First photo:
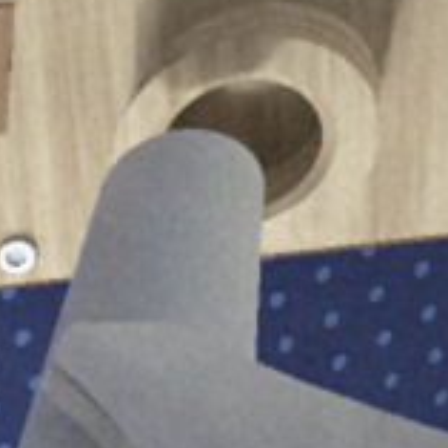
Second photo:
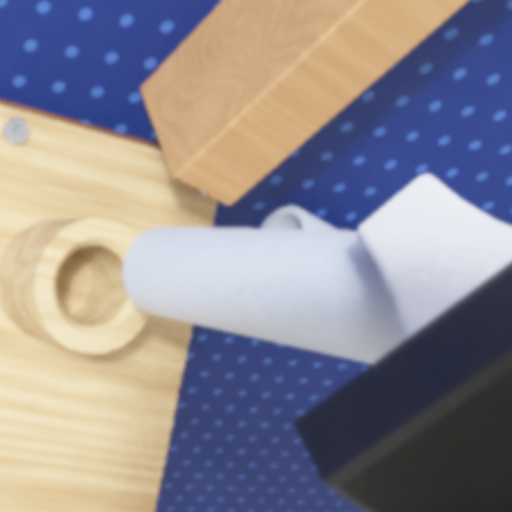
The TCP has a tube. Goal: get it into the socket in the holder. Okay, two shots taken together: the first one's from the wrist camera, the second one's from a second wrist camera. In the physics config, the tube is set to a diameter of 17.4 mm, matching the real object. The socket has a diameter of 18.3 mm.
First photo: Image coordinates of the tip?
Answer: x=177, y=198
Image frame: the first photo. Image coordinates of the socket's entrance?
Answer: x=237, y=151
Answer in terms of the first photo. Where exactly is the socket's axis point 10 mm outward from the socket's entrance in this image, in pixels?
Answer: x=232, y=172
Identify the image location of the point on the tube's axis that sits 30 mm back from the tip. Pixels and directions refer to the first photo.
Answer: x=159, y=298
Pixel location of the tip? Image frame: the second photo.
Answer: x=163, y=271
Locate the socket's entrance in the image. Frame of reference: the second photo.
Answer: x=96, y=286
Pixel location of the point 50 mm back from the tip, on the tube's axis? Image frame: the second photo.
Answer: x=339, y=292
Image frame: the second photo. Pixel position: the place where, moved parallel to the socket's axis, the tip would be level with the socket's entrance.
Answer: x=107, y=266
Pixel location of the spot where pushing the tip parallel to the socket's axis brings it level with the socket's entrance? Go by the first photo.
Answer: x=194, y=147
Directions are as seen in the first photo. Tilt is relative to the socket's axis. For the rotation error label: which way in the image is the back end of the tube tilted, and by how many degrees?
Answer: Right, 2°
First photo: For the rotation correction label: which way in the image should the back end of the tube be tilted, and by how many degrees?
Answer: Left, 2°
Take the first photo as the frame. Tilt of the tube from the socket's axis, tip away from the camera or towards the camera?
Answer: towards
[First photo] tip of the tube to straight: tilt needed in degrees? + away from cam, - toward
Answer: +3°
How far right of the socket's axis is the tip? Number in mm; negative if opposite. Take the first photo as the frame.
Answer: -5
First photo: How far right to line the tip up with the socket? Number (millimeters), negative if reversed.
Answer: 5
